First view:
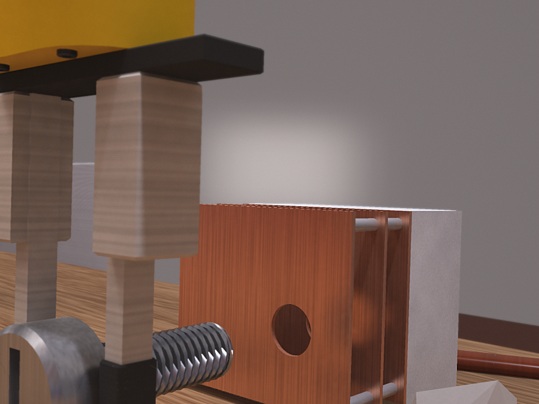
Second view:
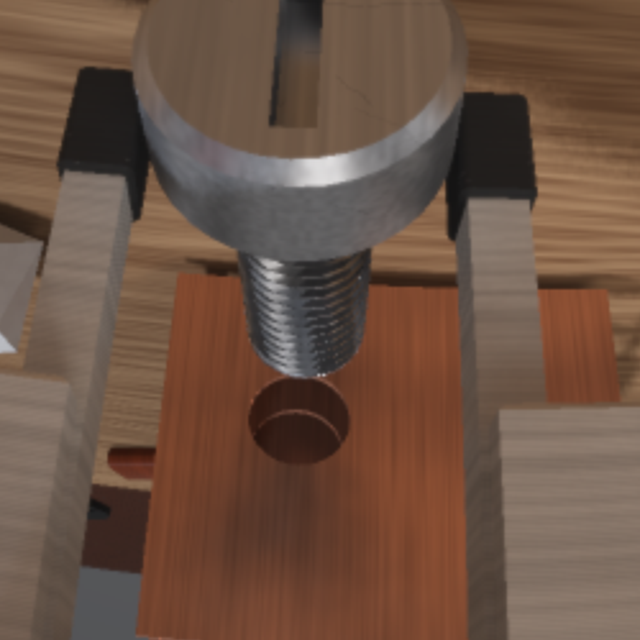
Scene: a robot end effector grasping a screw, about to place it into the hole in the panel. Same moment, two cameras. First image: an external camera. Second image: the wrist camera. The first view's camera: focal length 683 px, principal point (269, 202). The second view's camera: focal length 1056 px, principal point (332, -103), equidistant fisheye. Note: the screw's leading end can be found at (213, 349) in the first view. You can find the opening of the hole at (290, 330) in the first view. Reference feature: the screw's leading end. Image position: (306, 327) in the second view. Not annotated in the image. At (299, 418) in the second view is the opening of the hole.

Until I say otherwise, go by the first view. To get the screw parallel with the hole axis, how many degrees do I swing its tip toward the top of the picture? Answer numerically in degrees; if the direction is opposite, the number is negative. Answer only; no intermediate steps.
-1
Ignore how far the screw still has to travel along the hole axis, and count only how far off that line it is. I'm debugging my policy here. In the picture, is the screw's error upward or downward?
Downward
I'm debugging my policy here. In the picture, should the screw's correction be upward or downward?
Upward
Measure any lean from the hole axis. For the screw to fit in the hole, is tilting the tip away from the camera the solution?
No
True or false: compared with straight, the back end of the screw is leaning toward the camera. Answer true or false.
true
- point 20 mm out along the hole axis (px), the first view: (256, 337)
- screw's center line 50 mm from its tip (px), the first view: (94, 378)
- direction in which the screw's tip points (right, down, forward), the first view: [0.63, 0.00, 0.78]
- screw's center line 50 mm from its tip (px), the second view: (302, 163)
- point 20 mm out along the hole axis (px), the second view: (302, 382)
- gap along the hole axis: 41.9 mm
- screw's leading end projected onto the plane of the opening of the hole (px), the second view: (298, 412)
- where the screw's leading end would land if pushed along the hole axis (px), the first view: (290, 333)
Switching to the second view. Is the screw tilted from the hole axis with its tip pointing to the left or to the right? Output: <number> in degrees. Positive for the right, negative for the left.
3
